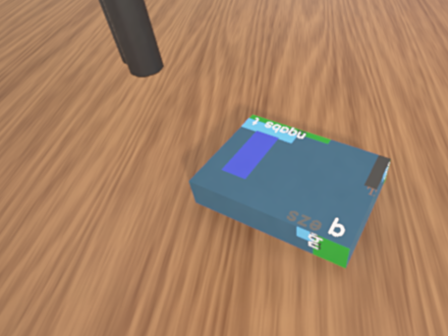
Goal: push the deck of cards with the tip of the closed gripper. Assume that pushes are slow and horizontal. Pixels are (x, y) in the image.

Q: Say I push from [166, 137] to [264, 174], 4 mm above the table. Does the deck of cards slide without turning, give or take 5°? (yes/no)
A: yes
